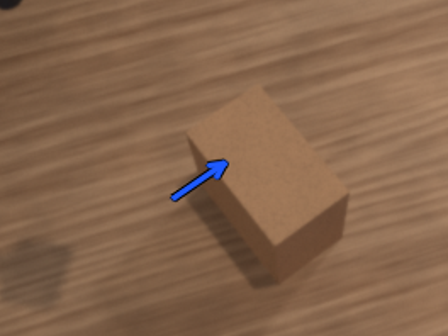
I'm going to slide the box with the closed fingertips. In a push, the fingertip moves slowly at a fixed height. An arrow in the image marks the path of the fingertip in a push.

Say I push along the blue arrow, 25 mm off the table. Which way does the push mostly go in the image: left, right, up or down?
right

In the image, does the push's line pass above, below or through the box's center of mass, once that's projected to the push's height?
Above it

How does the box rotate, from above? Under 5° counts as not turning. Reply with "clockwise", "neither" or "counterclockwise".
clockwise
